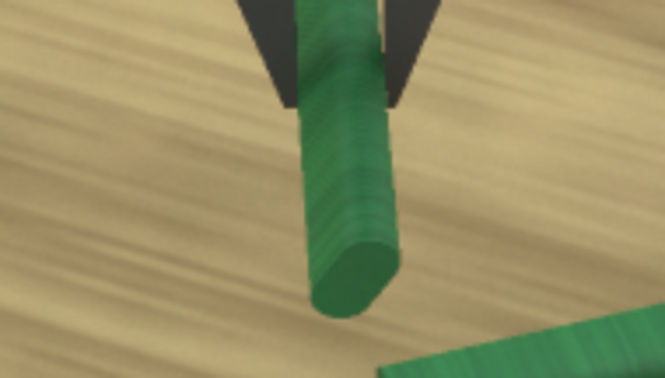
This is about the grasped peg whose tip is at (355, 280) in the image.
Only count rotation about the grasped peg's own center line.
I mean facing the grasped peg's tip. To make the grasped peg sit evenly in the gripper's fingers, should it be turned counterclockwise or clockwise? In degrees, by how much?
Counterclockwise, 32°

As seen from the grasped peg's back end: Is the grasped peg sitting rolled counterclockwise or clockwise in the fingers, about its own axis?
Counterclockwise

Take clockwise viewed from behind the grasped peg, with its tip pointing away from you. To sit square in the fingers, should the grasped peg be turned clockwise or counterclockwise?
Clockwise

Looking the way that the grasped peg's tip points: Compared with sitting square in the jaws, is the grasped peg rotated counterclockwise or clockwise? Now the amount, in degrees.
Counterclockwise, 32°
